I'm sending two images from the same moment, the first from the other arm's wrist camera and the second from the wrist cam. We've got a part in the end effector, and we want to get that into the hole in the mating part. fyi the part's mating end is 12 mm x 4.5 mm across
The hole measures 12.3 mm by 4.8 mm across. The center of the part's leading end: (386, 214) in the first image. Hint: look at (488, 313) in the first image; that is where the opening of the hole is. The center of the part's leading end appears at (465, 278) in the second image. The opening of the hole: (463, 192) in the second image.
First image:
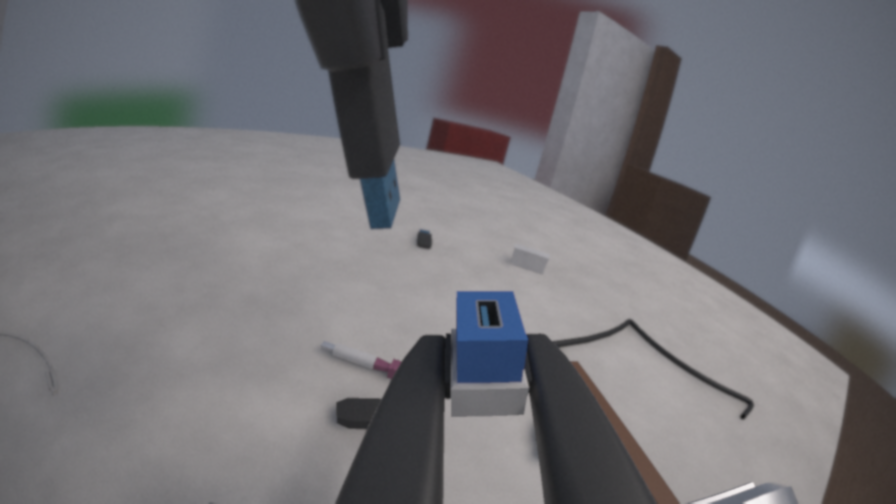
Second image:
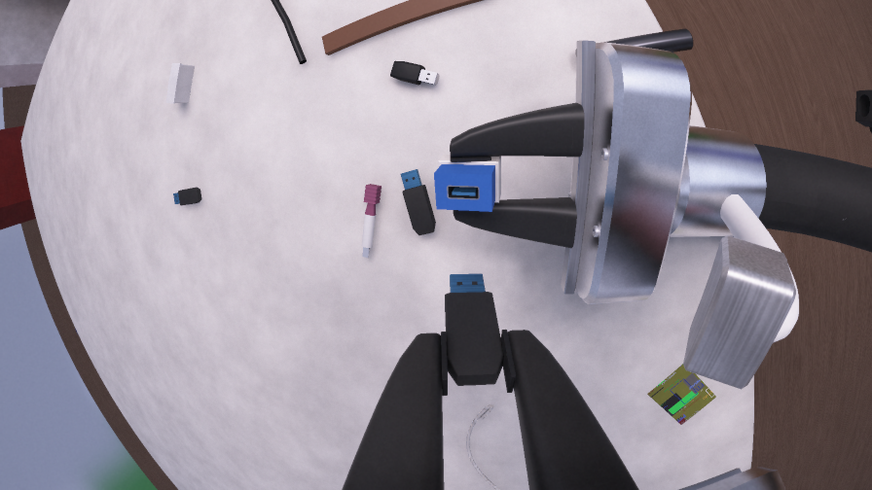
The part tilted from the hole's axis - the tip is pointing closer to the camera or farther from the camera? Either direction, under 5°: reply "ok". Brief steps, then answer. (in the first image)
If it were straight, the part would be seen about 74° from end-on
It's seen about 60° from end-on
Its tail end leans 74 - 60 = 14° closer to the camera, so its tip points farther from the camera
=> Farther

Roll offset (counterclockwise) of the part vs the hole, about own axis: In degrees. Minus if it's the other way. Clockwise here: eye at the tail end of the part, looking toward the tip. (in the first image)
-3

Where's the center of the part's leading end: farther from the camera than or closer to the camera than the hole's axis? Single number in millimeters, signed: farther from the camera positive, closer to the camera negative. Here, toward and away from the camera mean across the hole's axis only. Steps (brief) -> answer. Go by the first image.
The first image: tip at (386, 214), hole at (488, 313)
The second image: tip at (465, 278), hole at (463, 192)
Let g be the gap along the axis, d the offset away from the first image's camera, and s the offset to the right in the first image
s ≈ -23.1 mm
In the first image it looks 19.2 mm out along the axis: 0.85 g + 0.52 d + 0.07 s = 19.2
In the second image it looks 15.5 mm across the axis (right is positive): -0.87 d - 0.49 s = 15.5
Solving: g = 27.4 mm, d = -4.8 mm
=> -4.8

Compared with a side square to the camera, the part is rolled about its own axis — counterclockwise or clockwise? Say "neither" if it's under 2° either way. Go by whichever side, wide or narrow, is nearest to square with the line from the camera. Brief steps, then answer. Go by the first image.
Across its tip, its midline runs from (375, 214) to (396, 213)
Square to the camera, that would run from (375, 216) to (396, 212)
So it's rolled about 16° clockwise
=> Clockwise

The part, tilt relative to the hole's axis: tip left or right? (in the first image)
Right

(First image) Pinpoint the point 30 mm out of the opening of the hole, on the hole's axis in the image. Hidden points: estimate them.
(493, 195)

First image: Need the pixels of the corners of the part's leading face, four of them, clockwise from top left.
(381, 200), (401, 199), (391, 229), (369, 230)

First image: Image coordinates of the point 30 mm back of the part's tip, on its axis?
(362, 70)

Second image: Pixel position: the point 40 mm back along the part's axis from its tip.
(475, 363)

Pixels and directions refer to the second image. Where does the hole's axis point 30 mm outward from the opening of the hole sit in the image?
(446, 224)

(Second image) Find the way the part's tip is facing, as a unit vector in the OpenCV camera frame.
[-0.01, -0.56, 0.83]

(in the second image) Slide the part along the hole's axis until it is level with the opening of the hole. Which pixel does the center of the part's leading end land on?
(477, 243)

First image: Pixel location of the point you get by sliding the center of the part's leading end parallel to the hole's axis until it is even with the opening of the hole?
(394, 325)

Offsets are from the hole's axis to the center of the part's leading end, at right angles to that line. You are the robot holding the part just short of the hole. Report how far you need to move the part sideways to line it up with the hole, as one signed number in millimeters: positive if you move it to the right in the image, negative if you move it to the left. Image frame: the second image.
-13.5 mm

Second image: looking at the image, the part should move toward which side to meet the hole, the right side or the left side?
the left side
